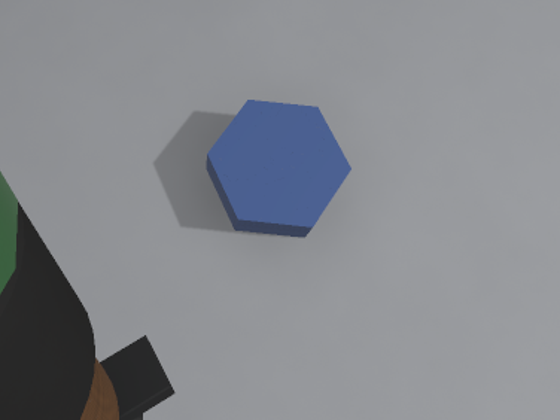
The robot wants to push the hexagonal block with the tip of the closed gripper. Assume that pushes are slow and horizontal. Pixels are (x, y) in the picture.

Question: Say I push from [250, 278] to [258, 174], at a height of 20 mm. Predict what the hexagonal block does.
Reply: It slides, and turns clockwise by about 15° (seen from above).
